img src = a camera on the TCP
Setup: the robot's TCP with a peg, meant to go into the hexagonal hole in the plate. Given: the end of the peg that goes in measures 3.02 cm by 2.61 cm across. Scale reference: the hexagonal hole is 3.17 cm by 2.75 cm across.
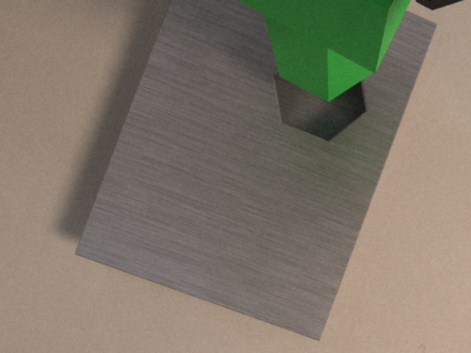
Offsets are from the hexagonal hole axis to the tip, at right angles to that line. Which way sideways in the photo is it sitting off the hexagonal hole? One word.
right
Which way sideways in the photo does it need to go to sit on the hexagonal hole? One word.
left
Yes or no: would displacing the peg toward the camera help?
Yes
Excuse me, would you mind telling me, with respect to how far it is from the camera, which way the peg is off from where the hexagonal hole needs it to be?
Too far from the camera
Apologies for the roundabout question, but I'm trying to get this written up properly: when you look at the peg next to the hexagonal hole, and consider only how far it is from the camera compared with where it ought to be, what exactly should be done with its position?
Move it closer to the camera
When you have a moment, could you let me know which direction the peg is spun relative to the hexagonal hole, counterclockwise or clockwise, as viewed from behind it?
Clockwise
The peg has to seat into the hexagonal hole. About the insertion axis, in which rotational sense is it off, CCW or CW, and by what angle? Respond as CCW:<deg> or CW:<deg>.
CW:5
